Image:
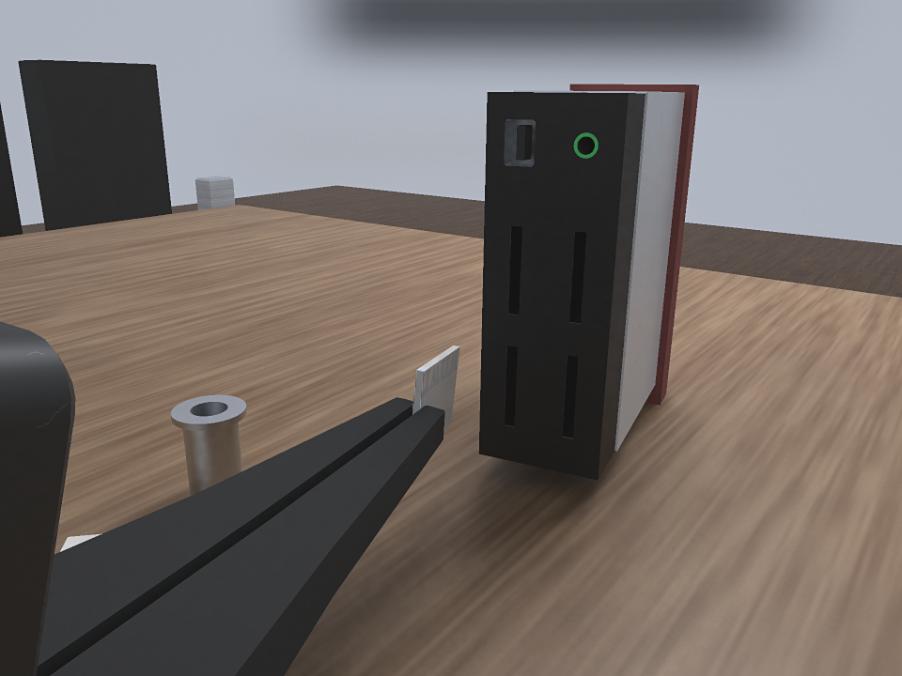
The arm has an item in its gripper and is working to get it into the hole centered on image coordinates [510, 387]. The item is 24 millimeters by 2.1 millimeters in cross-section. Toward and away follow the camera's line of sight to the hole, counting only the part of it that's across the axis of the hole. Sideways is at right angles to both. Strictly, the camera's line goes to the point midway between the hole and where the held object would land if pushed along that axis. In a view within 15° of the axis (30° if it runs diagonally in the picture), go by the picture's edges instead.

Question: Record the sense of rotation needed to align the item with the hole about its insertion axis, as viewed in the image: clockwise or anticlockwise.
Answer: anticlockwise

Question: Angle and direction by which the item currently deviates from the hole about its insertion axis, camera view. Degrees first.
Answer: 4° clockwise

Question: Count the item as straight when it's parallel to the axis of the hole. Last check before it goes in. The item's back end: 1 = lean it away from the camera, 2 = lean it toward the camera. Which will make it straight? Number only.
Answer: 1

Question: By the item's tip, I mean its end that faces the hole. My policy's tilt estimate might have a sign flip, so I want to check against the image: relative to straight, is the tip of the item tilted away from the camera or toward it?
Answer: The tip is tilted away from the camera.

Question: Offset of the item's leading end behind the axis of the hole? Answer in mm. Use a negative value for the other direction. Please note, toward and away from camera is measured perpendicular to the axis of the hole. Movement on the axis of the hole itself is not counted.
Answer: 11.0

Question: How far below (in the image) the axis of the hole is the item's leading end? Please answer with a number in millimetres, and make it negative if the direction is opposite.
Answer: -11.6

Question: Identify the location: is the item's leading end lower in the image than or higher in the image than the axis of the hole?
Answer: Higher
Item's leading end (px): (452, 385)
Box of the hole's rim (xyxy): [504, 346, 517, 426]
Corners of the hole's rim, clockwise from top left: (507, 346), (517, 347), (514, 426), (504, 424)
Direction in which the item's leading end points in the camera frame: [0.29, -0.18, 0.94]

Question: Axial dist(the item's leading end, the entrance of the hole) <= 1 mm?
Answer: No
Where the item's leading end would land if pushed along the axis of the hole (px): (461, 378)
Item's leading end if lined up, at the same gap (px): (502, 394)
